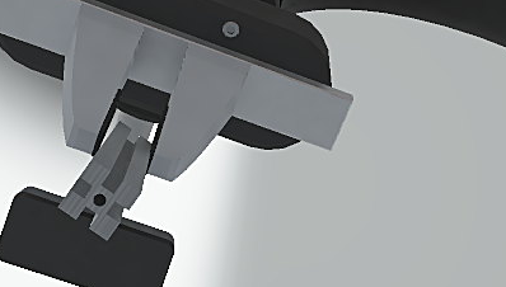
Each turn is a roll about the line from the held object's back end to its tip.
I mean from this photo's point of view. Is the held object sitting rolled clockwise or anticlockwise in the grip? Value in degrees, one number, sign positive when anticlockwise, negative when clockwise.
-16
